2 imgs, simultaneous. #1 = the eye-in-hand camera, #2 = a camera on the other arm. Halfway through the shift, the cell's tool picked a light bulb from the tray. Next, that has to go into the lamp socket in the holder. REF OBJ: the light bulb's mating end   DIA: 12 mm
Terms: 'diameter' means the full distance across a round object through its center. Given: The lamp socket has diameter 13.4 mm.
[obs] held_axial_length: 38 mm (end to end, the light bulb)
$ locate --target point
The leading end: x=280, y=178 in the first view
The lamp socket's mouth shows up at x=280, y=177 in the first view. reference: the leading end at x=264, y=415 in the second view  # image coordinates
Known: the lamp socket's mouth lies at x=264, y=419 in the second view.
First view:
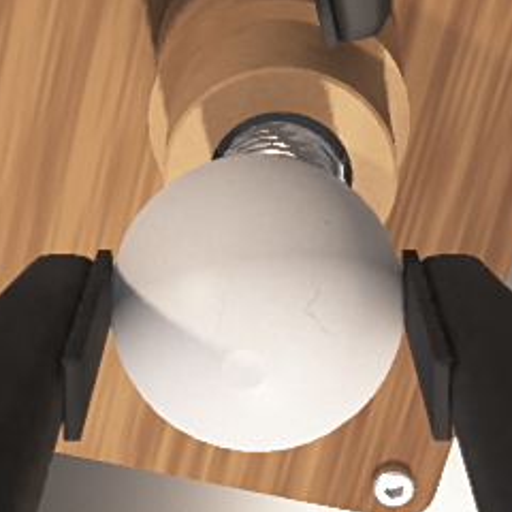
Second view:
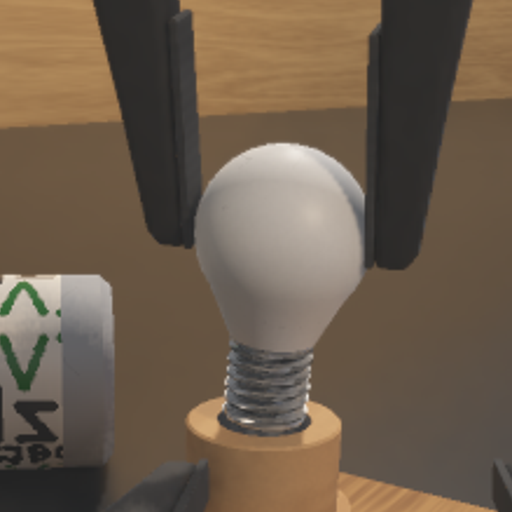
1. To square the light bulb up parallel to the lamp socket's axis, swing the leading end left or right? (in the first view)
left
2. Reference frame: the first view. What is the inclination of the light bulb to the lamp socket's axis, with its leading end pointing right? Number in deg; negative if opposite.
5
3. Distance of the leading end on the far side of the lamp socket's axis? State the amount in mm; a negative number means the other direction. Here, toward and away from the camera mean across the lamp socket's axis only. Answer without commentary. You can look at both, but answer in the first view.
-0.2
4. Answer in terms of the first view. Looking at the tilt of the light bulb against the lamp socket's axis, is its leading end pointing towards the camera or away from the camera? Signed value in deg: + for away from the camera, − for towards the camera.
3
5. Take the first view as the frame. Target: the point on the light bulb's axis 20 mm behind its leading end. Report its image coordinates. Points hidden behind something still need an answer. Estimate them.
x=263, y=268
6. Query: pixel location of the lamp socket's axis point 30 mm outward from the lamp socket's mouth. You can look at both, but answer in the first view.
x=284, y=338
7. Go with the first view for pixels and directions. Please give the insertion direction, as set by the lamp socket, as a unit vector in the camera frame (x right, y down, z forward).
[0.00, -0.39, 0.92]
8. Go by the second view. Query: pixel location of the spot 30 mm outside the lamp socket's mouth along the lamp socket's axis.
x=272, y=207
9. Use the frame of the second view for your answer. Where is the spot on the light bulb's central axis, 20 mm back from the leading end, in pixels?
x=279, y=279
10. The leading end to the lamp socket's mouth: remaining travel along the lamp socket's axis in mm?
0.7 mm
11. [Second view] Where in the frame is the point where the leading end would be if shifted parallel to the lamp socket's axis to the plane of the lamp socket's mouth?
x=263, y=419
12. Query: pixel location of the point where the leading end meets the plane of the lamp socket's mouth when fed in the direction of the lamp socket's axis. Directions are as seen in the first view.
x=280, y=175
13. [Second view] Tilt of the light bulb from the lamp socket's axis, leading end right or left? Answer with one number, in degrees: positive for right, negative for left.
-4
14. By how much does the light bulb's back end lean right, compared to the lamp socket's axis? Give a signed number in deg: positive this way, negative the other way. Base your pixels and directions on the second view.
4
